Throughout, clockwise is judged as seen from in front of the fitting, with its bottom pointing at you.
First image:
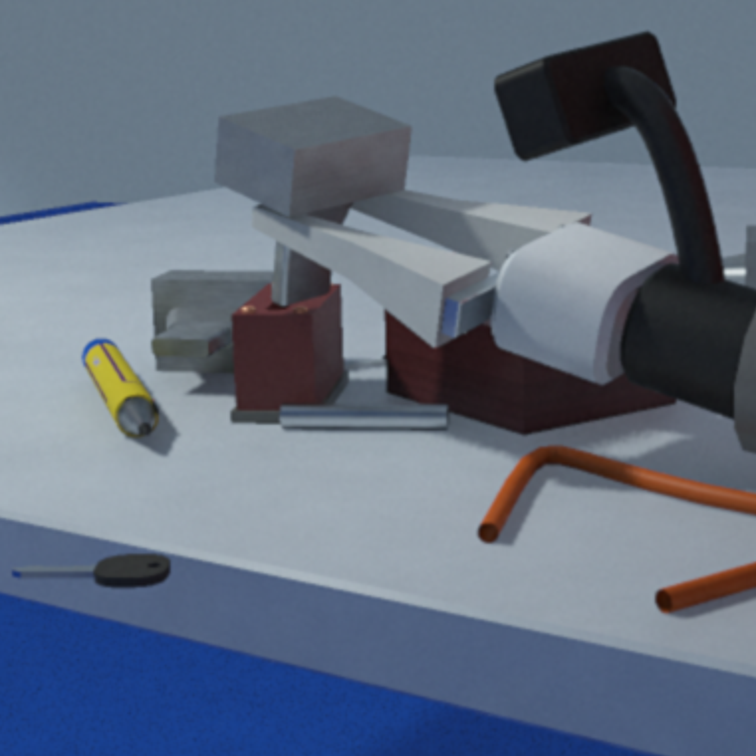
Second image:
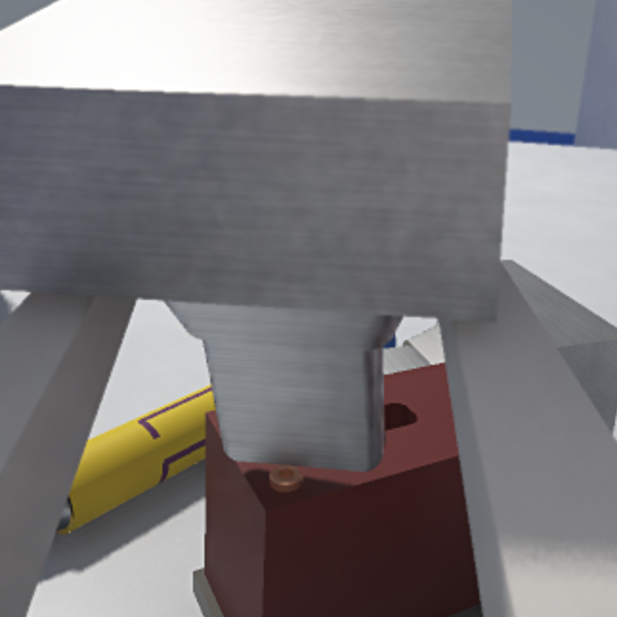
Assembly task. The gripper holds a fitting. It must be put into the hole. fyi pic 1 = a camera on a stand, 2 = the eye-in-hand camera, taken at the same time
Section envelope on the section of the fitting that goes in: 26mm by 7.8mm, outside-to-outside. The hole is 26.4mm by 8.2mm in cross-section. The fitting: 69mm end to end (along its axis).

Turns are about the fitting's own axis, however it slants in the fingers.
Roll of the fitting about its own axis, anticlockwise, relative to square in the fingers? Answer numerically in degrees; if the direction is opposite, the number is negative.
11
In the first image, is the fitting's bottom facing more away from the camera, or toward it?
away
